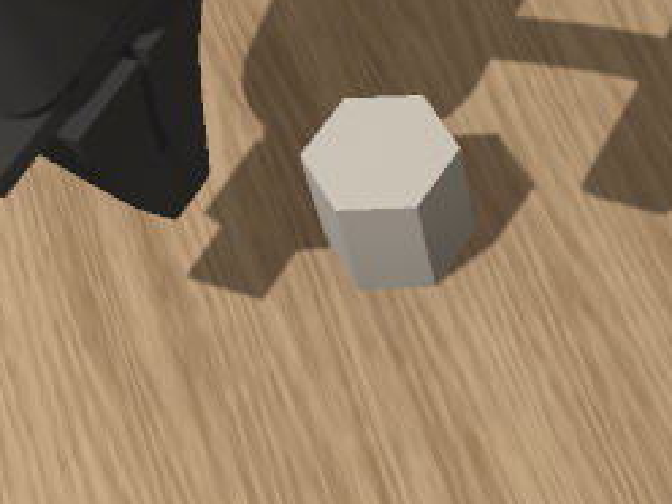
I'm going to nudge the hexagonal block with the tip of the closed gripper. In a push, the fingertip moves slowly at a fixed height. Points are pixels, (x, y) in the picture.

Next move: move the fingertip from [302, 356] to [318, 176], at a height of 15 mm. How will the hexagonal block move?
It slides, and turns clockwise by about 25° (seen from above).
